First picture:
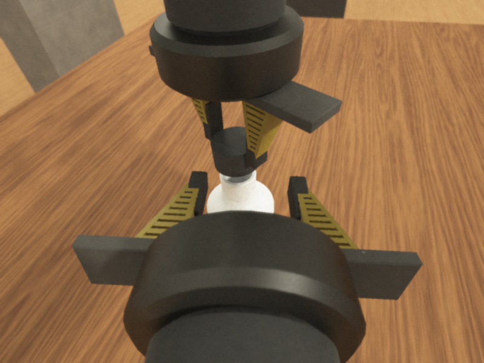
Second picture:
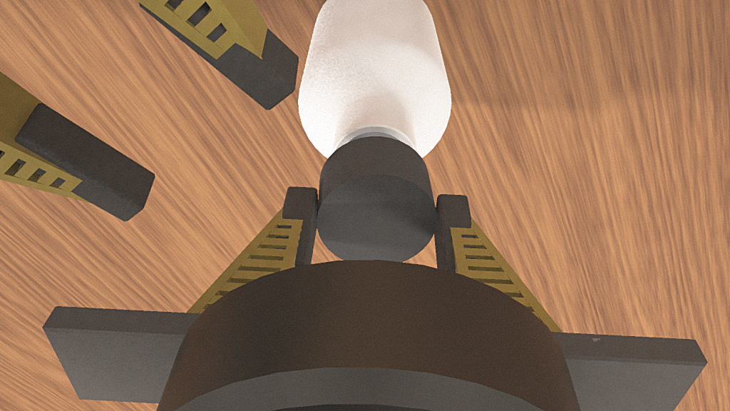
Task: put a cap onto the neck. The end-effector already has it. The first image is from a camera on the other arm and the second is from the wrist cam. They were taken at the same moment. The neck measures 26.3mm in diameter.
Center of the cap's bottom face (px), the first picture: (237, 161)
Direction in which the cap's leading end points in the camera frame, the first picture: [0.08, 0.71, 0.70]
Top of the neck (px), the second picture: (374, 162)
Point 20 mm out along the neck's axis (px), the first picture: (235, 151)
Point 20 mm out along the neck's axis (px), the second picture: (374, 203)
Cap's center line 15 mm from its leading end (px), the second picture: (376, 215)
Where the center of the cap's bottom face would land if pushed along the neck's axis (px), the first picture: (238, 172)
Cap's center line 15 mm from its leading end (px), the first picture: (235, 144)

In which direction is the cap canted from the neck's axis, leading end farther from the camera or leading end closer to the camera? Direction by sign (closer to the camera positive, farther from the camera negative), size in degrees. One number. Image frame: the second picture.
0
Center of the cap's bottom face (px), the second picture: (374, 183)
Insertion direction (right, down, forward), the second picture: [0.01, -0.62, 0.79]
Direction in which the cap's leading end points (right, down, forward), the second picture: [-0.02, -0.61, 0.79]
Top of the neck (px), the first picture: (237, 172)
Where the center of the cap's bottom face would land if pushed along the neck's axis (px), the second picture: (374, 163)
